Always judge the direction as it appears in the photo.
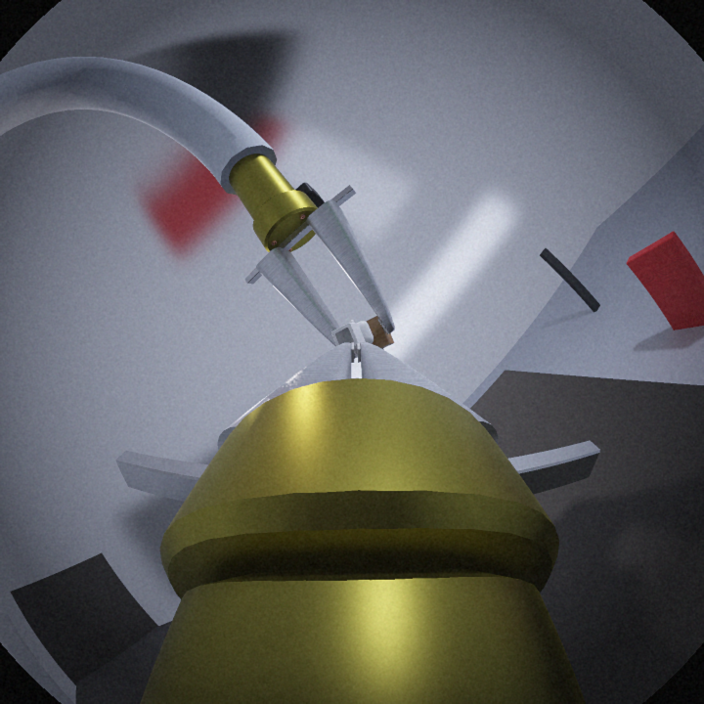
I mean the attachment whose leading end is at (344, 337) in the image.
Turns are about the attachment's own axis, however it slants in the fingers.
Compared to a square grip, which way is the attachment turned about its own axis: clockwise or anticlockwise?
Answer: Clockwise

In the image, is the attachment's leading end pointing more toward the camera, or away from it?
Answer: Toward

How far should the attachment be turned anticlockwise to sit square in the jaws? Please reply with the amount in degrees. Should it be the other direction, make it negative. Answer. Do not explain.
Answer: 11
